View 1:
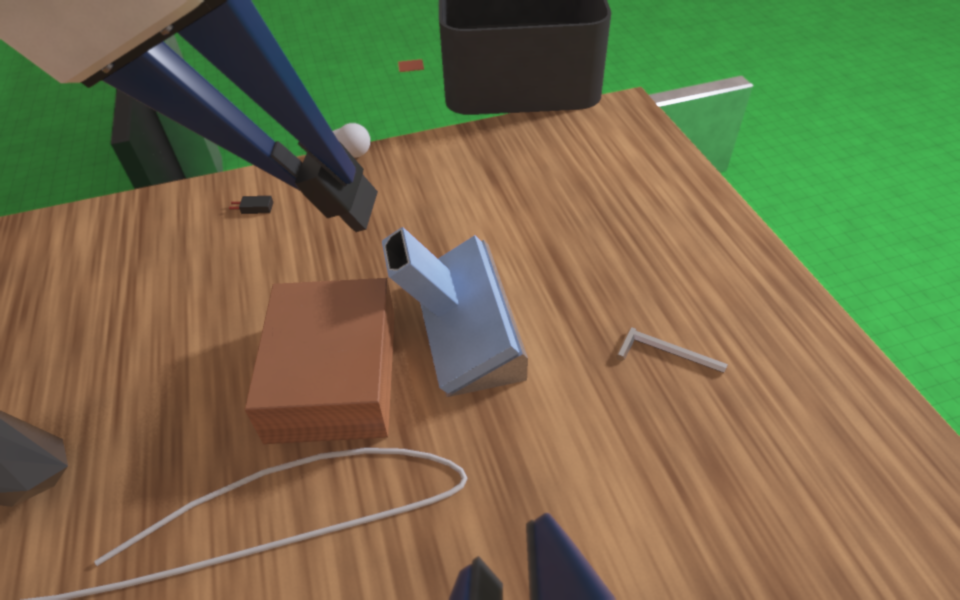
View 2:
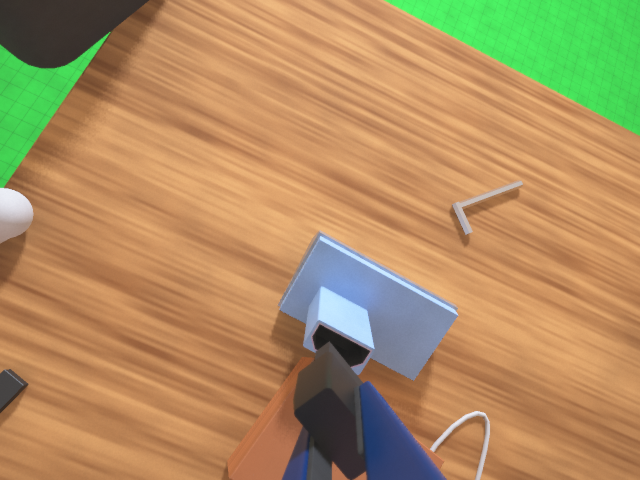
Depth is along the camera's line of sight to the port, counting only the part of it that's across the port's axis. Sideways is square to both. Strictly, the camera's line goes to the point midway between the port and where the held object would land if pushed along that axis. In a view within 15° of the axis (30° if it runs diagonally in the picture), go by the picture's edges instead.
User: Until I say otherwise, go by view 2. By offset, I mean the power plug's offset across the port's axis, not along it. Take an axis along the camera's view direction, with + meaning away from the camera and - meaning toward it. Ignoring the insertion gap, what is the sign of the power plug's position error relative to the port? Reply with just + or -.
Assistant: -
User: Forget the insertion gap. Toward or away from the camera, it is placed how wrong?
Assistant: Too much toward the camera
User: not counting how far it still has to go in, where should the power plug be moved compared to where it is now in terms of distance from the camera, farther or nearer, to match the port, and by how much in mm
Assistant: farther, 4 mm
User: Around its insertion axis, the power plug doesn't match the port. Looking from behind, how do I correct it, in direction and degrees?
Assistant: Counter-clockwise by 22°
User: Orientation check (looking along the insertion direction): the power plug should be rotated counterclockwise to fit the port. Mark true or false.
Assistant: True
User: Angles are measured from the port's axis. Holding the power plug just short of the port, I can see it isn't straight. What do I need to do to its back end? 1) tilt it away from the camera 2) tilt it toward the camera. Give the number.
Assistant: 1
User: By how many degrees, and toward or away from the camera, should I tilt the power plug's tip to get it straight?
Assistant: 5 degrees, toward the camera.
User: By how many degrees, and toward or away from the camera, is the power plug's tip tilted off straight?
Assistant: 5 degrees, away from the camera.
